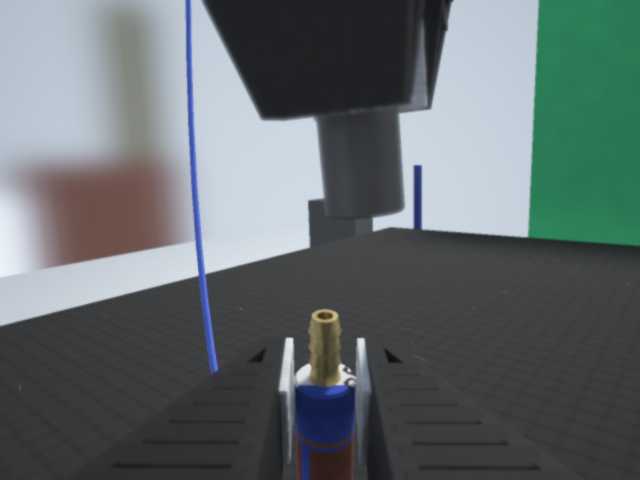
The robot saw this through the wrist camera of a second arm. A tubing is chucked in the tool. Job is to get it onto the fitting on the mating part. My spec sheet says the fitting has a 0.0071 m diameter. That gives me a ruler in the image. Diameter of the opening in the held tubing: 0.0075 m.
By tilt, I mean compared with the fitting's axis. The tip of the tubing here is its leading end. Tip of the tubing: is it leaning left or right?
Right.
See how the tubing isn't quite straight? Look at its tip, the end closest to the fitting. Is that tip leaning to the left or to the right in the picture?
Right
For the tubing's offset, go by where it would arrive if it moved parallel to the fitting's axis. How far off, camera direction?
20.5 mm too close to the camera.
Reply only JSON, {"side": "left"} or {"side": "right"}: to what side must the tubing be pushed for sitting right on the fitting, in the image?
{"side": "left"}
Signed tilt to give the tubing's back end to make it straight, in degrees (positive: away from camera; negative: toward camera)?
-7°
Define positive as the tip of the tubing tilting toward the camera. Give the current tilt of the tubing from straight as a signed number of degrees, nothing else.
7
